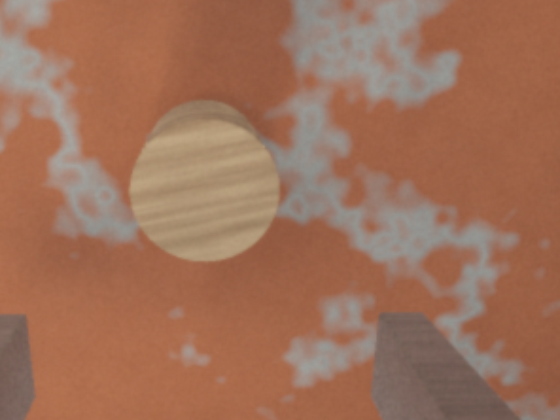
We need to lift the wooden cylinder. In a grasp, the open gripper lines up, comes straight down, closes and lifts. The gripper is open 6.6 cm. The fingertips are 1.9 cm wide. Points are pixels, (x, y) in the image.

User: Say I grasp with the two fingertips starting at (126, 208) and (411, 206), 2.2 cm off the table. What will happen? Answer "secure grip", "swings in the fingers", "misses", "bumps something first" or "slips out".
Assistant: secure grip
